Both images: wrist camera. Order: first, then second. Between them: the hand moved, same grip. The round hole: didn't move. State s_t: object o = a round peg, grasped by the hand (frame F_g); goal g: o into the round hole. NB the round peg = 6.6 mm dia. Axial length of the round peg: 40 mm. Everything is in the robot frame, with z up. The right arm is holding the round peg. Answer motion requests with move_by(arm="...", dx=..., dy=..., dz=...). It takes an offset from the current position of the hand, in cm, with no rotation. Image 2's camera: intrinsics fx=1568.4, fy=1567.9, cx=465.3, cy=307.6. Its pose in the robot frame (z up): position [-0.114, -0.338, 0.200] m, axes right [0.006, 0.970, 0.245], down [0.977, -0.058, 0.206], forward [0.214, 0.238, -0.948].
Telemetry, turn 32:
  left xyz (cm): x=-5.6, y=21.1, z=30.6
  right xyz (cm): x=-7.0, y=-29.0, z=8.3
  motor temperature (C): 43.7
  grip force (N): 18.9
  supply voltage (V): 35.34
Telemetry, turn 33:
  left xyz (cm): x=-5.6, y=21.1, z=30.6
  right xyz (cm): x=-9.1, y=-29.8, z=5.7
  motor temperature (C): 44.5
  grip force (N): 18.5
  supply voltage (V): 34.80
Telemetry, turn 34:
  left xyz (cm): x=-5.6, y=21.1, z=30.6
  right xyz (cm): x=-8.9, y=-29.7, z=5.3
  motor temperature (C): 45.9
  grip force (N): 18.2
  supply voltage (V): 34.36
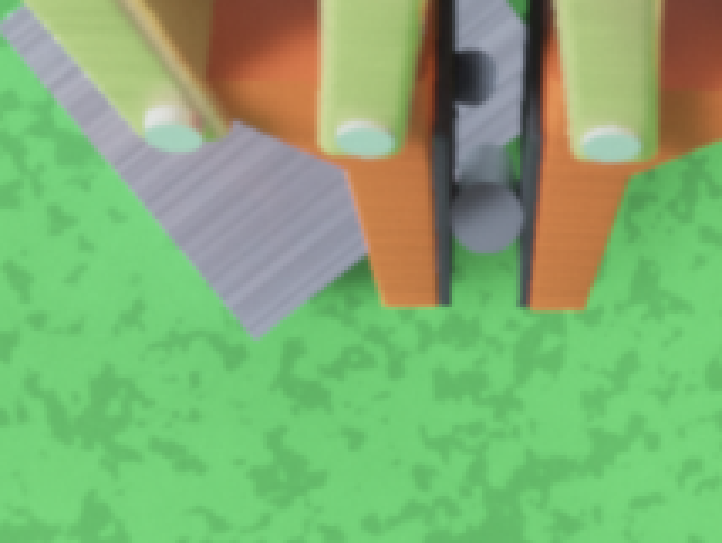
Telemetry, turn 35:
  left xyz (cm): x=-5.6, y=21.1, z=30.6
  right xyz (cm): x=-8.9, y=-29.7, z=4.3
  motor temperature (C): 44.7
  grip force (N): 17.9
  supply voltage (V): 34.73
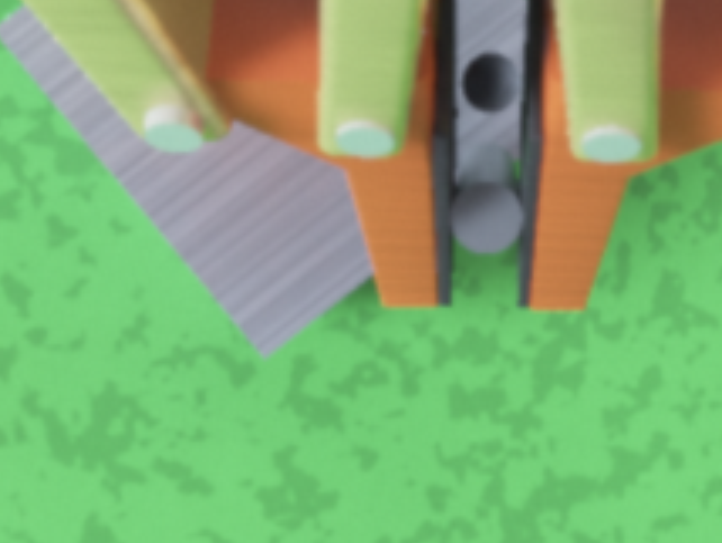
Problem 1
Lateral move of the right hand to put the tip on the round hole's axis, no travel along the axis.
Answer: move_by(arm="right", dx=-1.0, dy=0.1, dz=0.0)
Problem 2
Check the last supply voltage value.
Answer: 34.73 V
